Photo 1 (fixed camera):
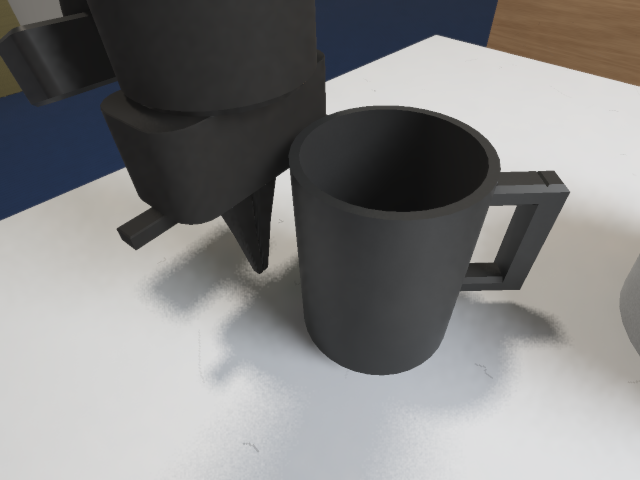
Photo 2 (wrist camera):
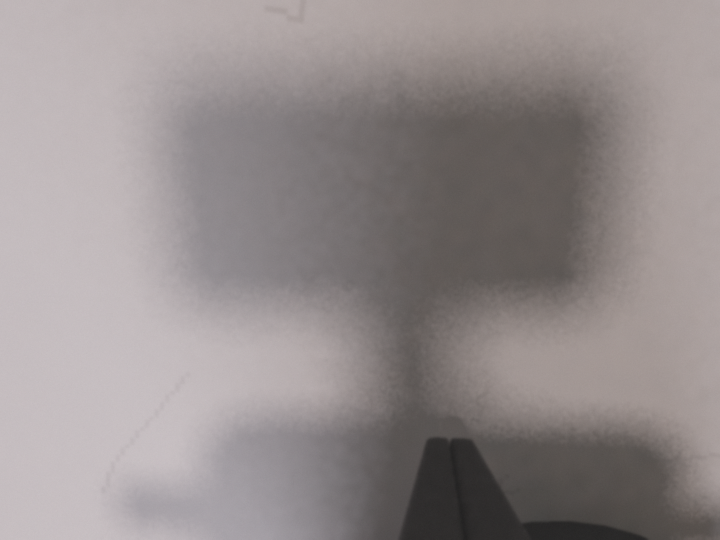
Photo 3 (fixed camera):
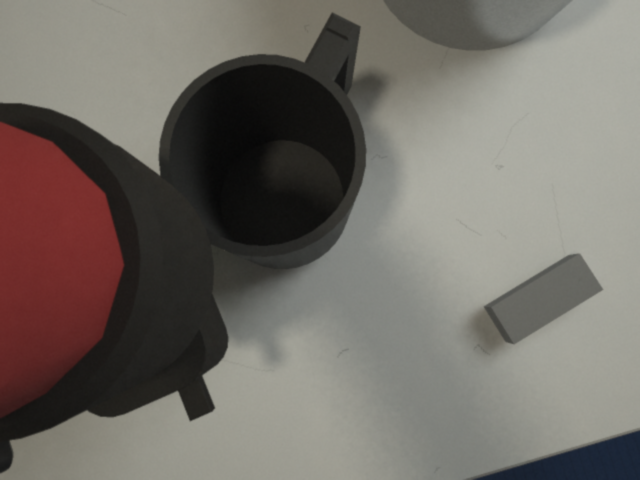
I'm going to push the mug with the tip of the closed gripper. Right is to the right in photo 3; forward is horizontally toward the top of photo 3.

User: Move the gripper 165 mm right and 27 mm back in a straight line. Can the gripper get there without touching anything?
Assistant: No
